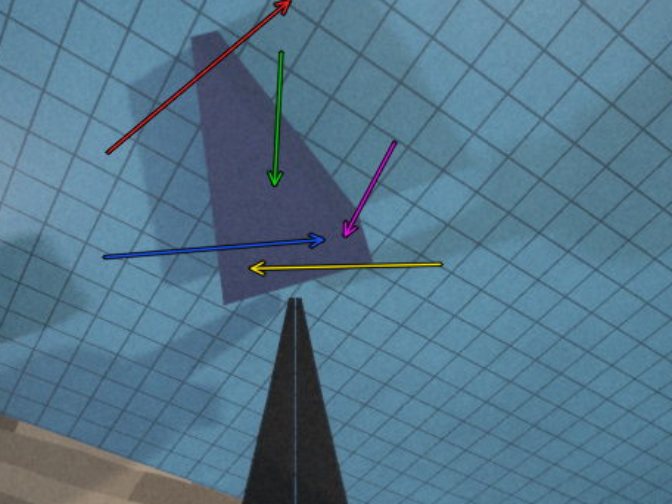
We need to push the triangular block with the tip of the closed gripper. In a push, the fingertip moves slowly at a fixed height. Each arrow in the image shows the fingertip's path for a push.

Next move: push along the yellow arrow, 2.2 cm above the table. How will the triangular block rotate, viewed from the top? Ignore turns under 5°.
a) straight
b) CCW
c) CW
c
